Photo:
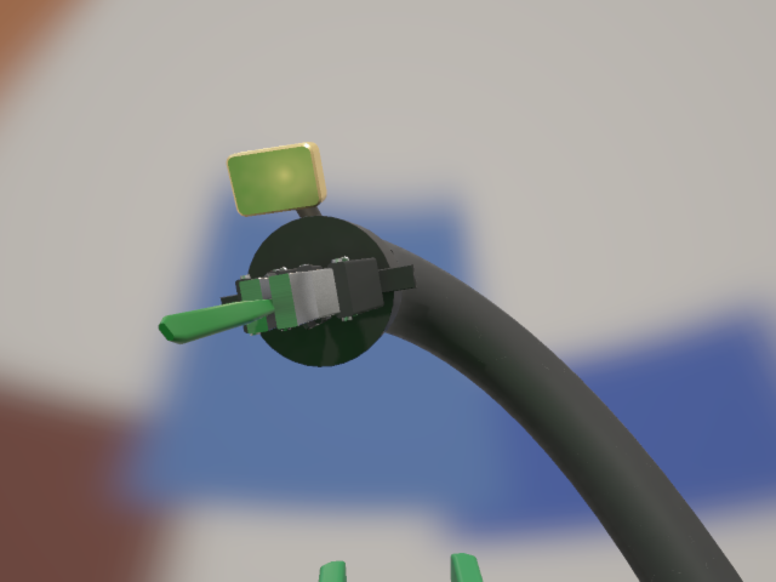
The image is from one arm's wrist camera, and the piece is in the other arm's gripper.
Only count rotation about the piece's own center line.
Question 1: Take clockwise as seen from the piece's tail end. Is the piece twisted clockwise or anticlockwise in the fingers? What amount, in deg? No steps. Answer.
30° clockwise

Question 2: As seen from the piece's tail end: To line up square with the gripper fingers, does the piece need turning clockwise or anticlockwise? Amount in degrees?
30° anticlockwise

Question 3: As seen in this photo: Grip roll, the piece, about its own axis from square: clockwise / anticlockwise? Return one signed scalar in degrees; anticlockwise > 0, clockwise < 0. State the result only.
30
